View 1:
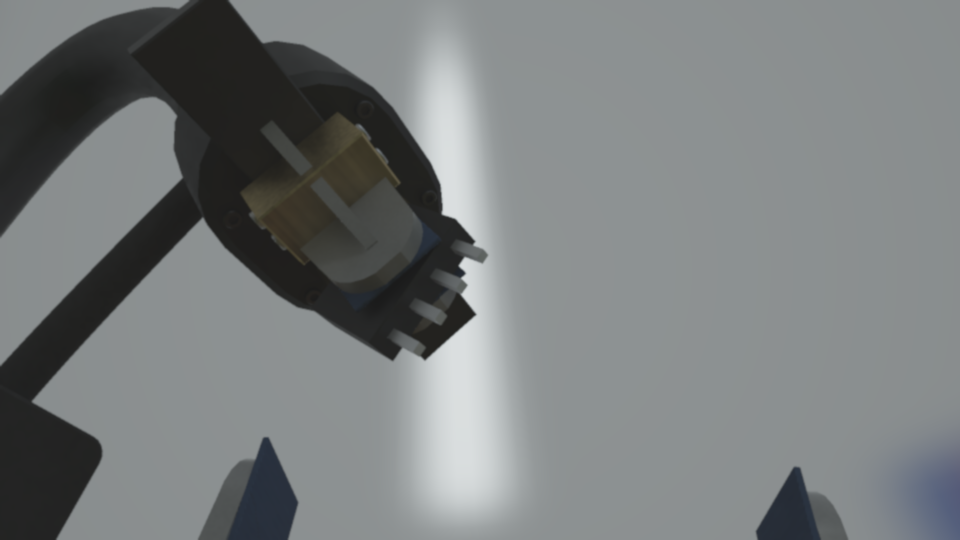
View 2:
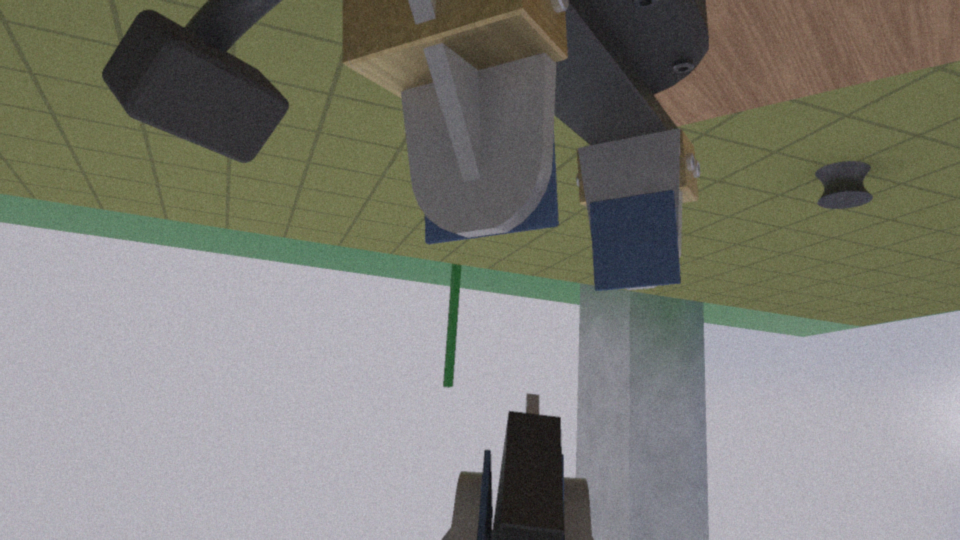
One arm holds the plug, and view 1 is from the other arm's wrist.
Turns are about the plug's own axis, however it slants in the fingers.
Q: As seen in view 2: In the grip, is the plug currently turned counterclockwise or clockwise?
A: clockwise
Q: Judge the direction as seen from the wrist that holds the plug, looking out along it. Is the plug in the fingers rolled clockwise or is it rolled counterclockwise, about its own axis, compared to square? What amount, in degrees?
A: clockwise, 5 degrees
